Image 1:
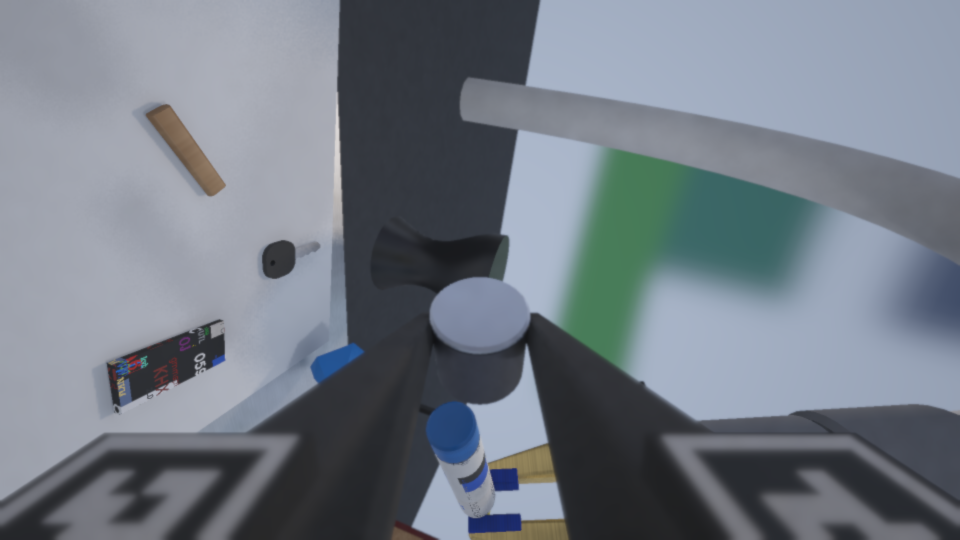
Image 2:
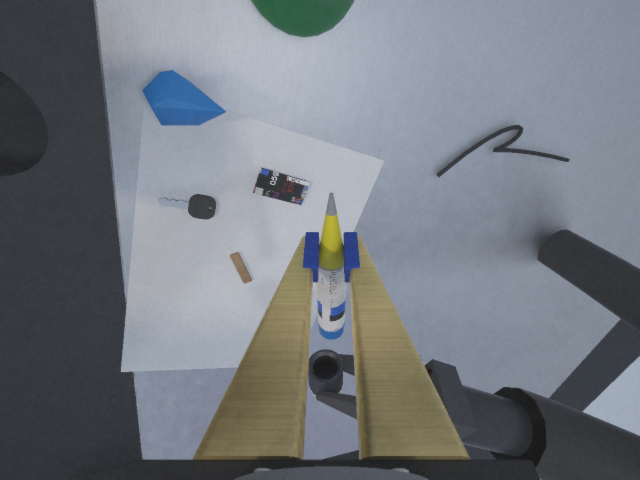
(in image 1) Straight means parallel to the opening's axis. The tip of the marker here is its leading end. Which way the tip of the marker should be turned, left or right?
It should be turned to the right.

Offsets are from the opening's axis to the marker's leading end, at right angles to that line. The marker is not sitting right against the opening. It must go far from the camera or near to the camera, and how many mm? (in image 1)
Far from the camera, by 3.6 mm.

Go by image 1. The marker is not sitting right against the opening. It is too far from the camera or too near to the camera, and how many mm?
Too near to the camera, by 3.6 mm.

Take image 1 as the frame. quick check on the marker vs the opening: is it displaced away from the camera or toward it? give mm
toward the camera, 3.6 mm

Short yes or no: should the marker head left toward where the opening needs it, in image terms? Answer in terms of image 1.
No

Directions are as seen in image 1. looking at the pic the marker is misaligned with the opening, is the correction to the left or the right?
to the right
